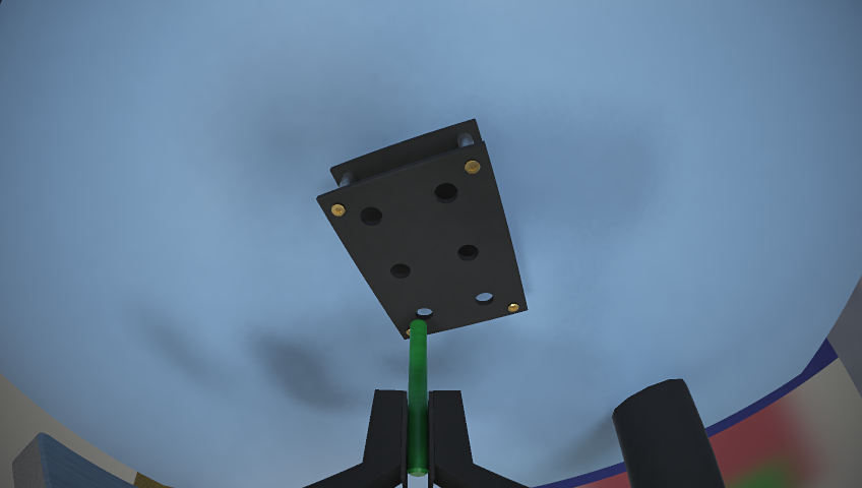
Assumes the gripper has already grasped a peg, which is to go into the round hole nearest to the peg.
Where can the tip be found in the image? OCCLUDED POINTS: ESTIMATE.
[418, 323]
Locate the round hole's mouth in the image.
[424, 314]
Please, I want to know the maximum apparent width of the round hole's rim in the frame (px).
18 px
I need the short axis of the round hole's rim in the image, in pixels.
12 px
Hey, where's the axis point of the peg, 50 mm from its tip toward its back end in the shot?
[417, 442]
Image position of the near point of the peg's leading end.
[418, 319]
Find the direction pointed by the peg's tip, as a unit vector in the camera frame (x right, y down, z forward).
[-0.02, -0.59, 0.81]
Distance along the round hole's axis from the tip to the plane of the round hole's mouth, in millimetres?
3.7 mm
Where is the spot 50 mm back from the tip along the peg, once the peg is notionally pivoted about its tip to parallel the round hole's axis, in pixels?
[417, 444]
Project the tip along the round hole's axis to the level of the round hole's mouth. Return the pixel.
[418, 316]
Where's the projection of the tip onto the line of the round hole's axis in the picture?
[424, 321]
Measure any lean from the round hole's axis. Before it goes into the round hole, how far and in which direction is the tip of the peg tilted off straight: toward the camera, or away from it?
2° away from the camera
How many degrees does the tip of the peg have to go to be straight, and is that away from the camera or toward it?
2°, toward the camera
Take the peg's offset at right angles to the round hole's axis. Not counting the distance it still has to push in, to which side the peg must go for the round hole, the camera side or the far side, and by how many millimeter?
To the camera side, 1.1 mm.
